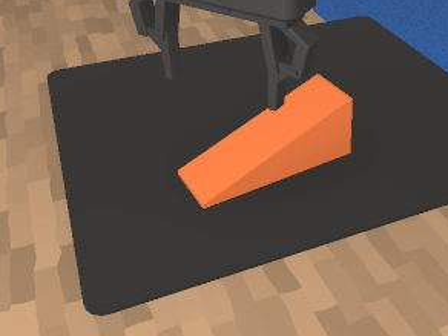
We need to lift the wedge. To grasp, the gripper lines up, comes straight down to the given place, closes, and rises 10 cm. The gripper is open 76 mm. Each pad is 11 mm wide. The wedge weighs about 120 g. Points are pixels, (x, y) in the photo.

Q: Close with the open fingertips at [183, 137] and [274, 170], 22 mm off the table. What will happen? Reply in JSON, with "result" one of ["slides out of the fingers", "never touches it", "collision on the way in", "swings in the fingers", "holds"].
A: {"result": "never touches it"}
